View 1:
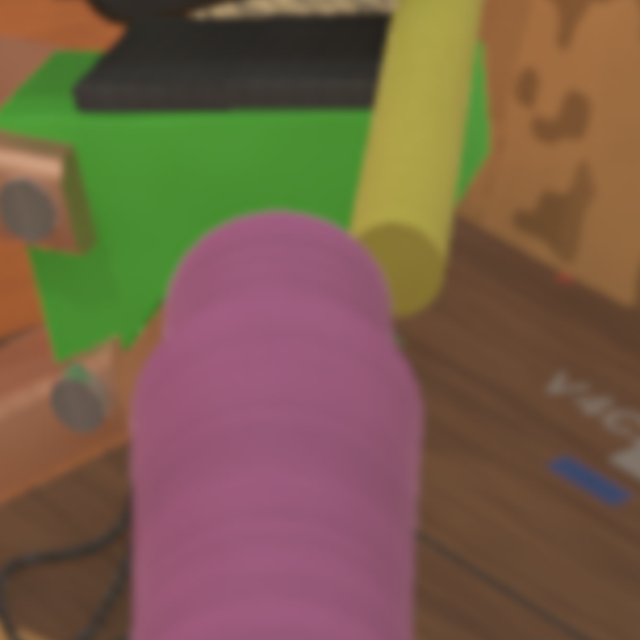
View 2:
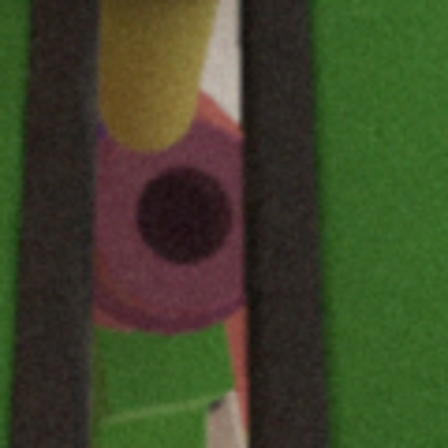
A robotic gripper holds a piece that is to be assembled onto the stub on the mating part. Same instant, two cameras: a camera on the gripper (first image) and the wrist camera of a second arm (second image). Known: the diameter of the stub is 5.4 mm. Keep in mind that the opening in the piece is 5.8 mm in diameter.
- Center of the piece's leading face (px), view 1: (278, 314)
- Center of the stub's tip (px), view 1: (393, 270)
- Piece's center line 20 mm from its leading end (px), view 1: (273, 572)
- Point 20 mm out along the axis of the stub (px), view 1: (355, 493)
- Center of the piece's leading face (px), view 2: (184, 215)
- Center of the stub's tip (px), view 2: (146, 104)
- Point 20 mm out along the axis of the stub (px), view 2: (138, 171)
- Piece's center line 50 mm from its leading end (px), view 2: (126, 247)
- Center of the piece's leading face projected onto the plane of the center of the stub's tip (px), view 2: (190, 191)
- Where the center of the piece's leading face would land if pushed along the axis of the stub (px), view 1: (296, 236)
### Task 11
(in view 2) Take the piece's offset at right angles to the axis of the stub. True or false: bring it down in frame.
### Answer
False
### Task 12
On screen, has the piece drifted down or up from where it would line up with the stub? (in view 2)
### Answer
Down
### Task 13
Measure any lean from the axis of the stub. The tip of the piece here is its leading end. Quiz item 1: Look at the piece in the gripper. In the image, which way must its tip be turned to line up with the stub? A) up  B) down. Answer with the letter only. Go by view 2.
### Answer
A
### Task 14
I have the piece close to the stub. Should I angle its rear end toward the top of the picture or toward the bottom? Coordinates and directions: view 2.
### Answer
Bottom
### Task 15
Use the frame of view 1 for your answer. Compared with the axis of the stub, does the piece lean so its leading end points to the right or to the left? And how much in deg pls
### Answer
Left, 7°
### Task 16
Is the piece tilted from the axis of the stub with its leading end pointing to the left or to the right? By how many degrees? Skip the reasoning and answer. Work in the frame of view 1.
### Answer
Left, 7°
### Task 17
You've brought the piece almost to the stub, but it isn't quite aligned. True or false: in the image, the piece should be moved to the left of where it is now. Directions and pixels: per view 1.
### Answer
False
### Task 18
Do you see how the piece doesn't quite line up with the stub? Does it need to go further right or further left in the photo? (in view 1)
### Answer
It needs to go further right.
